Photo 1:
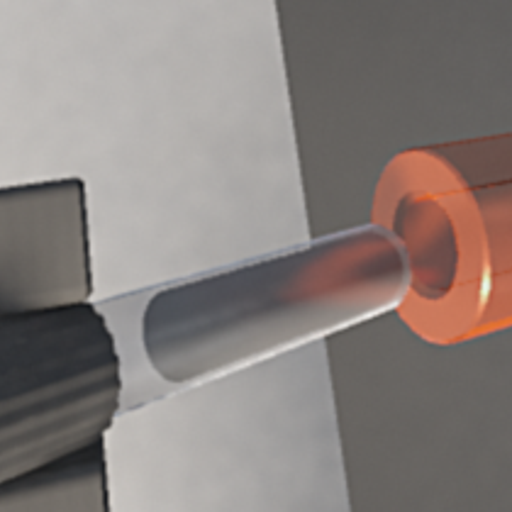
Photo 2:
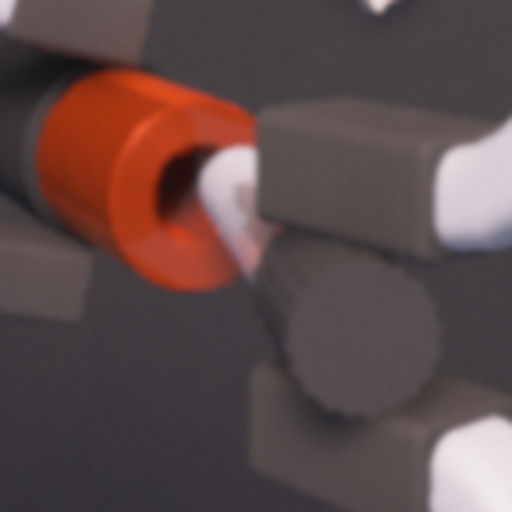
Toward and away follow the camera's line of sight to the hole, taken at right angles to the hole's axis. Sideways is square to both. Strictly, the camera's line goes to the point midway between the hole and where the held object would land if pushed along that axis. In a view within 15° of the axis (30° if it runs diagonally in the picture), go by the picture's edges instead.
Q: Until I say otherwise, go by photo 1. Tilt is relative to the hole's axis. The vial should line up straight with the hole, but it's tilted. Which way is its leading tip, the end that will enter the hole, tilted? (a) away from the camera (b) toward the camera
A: a
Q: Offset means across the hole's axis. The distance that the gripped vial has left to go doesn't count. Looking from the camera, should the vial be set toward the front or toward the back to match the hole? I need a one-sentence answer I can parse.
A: It should be set toward the front.
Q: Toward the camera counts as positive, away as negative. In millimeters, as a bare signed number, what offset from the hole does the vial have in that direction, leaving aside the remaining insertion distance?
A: -3.1
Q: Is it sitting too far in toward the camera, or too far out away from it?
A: Too far out away from it
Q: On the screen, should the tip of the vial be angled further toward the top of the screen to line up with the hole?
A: No
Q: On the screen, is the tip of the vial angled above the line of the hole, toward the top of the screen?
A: Yes
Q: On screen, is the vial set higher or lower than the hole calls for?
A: lower
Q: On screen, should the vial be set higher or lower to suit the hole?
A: higher
